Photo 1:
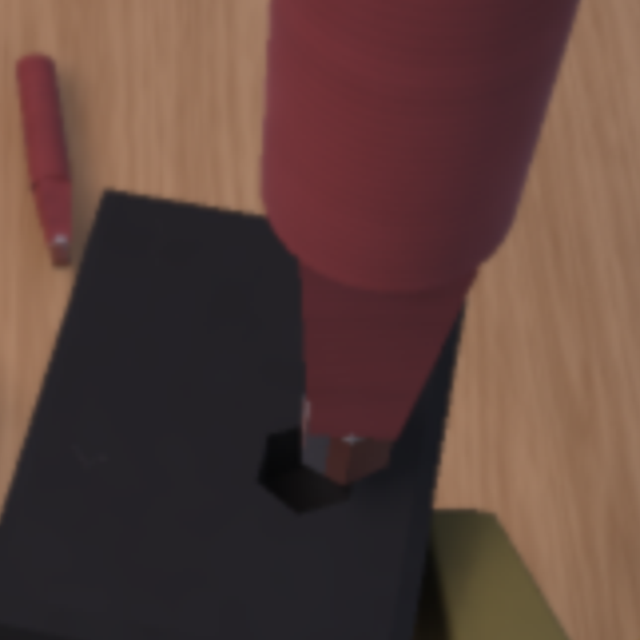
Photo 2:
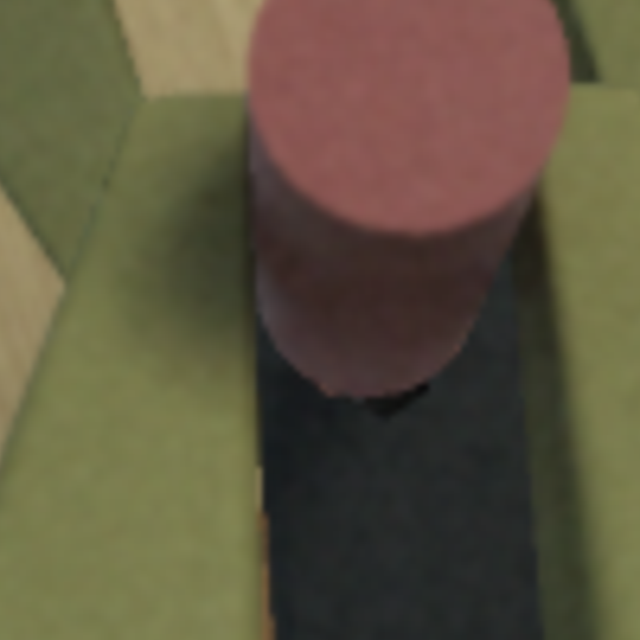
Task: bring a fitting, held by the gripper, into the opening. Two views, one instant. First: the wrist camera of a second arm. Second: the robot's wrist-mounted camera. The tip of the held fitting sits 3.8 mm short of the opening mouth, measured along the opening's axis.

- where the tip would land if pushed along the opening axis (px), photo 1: [338, 475]
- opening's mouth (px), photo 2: [381, 366]
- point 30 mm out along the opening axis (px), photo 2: [407, 273]
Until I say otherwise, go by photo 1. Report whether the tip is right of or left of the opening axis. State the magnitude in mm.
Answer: right, 2 mm
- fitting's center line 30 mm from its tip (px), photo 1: [406, 81]
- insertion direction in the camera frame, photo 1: [0.03, 0.48, 0.87]
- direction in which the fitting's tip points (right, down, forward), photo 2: [0.01, 0.32, 0.95]
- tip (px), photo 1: [343, 444]
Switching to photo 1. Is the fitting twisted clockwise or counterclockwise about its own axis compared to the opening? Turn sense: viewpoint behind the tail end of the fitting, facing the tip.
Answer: counterclockwise
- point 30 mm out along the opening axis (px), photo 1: [351, 134]
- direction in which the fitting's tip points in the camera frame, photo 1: [0.03, 0.48, 0.87]
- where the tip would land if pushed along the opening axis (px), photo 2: [351, 366]
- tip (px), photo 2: [352, 356]
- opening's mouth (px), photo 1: [307, 467]
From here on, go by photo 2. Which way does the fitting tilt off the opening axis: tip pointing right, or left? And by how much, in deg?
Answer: 0.0°
